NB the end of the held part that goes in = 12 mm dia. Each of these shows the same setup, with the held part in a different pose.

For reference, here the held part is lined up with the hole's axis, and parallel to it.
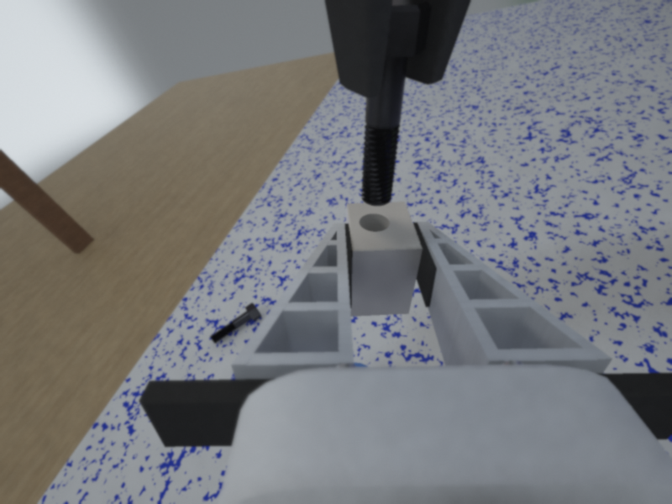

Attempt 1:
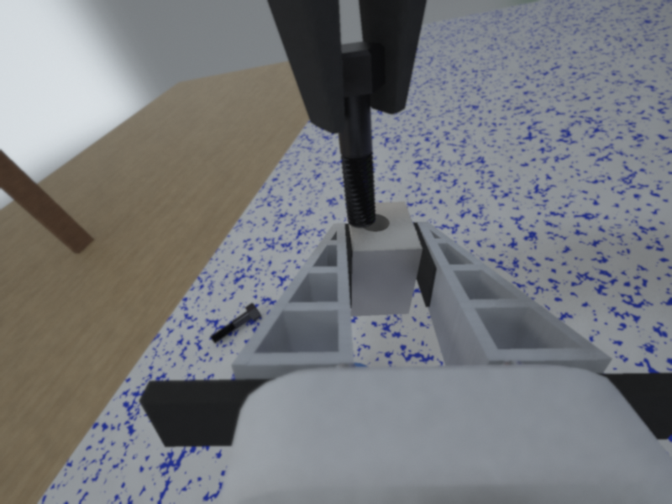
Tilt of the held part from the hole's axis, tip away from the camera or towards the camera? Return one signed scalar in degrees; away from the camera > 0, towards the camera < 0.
-1.9
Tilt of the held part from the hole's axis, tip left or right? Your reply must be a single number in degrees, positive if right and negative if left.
6.2
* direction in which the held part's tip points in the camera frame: [0.11, 0.77, 0.62]
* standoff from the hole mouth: 1 mm

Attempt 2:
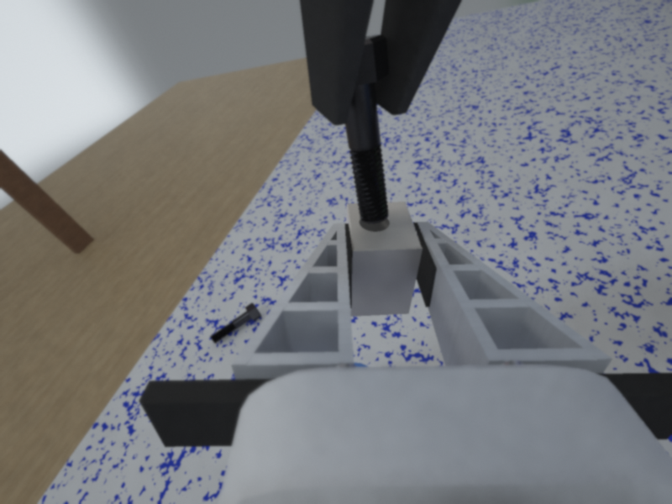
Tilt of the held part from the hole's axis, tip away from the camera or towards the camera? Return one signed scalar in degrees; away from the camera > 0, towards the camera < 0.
-5.6
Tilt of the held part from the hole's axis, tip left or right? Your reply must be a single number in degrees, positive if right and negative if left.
10.8
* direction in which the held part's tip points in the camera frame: [0.18, 0.81, 0.56]
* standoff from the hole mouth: 3 mm

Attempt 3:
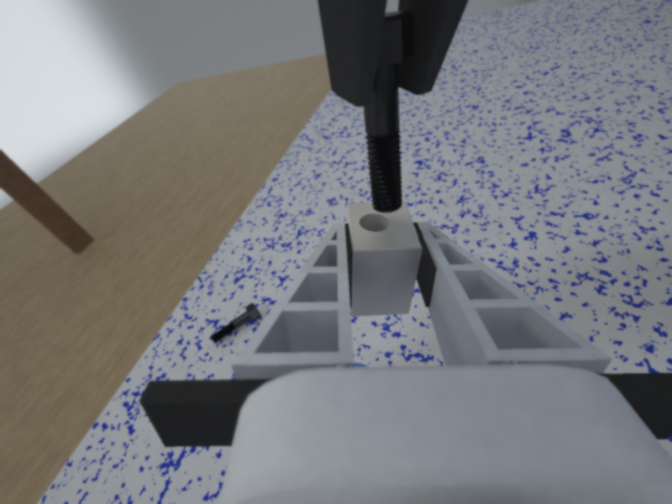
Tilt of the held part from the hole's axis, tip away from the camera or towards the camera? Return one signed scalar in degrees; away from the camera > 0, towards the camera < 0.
-2.9
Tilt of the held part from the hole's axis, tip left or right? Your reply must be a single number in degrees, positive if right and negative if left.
8.4
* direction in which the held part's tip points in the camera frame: [0.15, 0.79, 0.60]
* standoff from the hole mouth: 9 mm

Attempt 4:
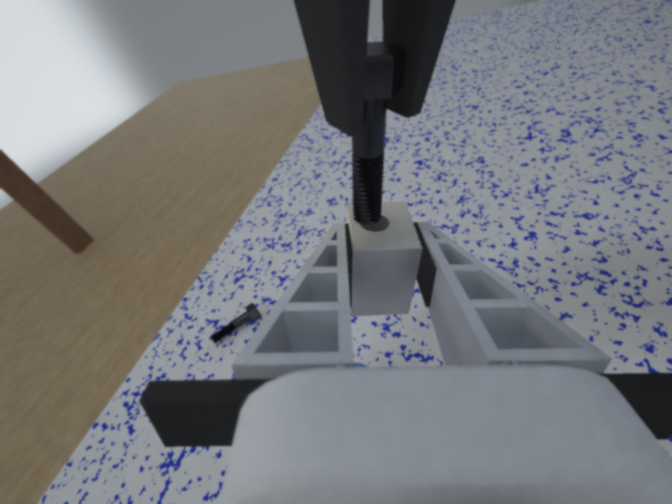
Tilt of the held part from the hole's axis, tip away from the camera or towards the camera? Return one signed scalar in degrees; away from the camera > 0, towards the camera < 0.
1.8
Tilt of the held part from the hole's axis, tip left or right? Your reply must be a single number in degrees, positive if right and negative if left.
2.1
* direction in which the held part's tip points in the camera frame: [0.05, 0.73, 0.68]
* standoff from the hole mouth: 0 mm

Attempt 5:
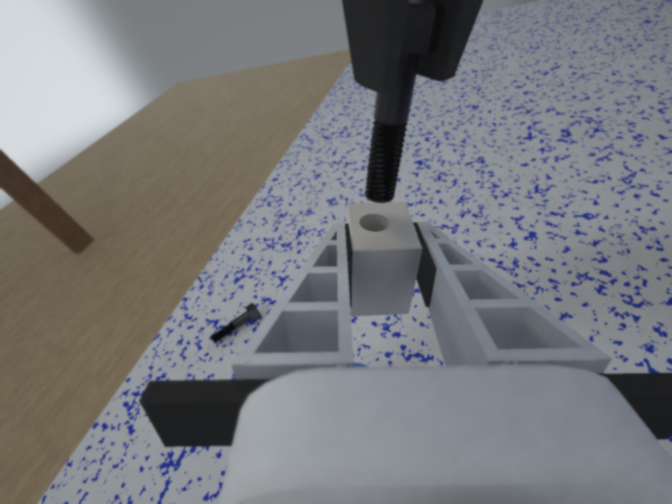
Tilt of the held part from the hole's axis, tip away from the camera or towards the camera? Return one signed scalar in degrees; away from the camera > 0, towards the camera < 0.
-2.3
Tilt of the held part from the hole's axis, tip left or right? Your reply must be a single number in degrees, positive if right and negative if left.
-3.1
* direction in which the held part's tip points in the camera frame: [-0.05, 0.77, 0.64]
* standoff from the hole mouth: 11 mm

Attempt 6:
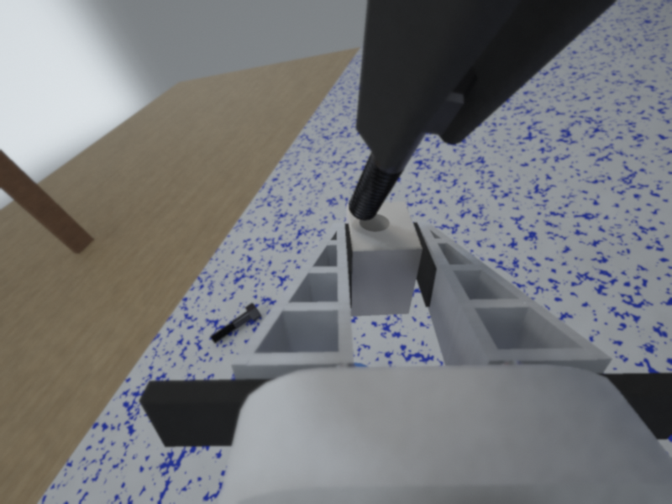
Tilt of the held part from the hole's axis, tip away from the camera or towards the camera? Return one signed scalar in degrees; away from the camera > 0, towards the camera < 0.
22.3
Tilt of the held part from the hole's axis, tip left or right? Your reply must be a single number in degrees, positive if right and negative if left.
-15.0
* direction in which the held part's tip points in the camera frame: [-0.21, 0.41, 0.89]
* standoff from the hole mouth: 9 mm

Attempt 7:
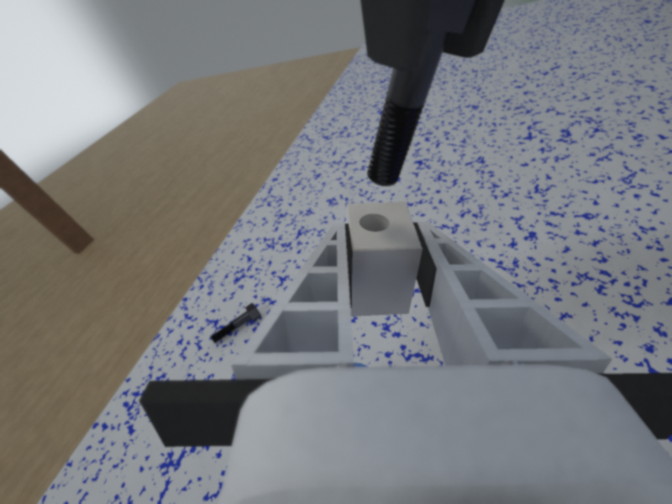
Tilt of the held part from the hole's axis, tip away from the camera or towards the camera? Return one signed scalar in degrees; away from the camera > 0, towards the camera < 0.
9.5
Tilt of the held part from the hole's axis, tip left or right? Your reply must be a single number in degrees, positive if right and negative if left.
-9.2
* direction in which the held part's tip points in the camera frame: [-0.13, 0.61, 0.78]
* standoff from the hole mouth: 22 mm
